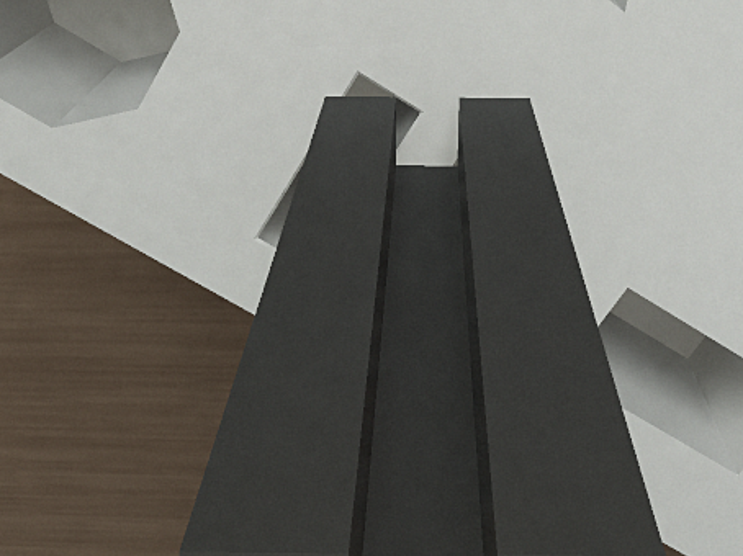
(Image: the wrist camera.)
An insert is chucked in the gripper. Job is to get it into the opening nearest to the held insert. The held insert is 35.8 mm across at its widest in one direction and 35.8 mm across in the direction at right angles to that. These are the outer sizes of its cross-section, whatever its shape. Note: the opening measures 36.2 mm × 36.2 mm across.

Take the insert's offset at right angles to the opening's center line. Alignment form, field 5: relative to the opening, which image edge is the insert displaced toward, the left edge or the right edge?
Right edge

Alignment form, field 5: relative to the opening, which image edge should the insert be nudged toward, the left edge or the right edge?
Left edge

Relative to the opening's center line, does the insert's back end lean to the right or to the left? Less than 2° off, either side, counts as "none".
none

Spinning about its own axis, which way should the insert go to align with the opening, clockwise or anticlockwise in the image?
It should go clockwise.

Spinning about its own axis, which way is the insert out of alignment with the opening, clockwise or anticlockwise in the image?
It's out anticlockwise.

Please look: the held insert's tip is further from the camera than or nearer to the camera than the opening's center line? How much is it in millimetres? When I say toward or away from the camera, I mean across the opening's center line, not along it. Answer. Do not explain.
3.8 mm nearer

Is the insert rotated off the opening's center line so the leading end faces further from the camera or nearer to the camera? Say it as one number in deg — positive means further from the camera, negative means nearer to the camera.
0

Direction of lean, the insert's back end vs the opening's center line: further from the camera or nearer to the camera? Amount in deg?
0°

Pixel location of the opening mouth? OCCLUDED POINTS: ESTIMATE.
[392, 210]

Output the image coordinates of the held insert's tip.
[426, 194]

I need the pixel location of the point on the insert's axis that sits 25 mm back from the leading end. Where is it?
[426, 244]

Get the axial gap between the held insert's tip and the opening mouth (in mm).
1.3

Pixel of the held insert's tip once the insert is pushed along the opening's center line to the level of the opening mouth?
[426, 192]
